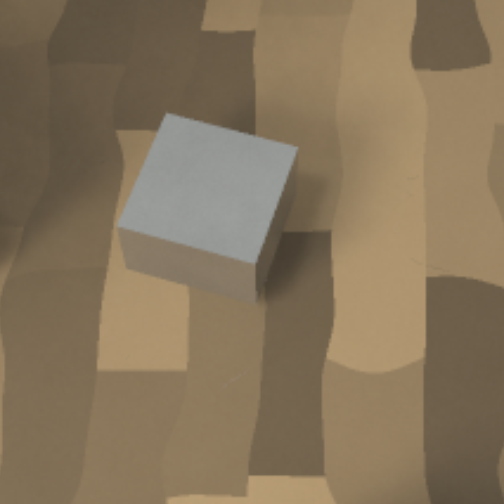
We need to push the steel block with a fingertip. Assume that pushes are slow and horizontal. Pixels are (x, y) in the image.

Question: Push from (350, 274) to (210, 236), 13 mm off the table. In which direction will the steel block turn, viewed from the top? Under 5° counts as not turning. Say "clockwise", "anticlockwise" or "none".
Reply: clockwise
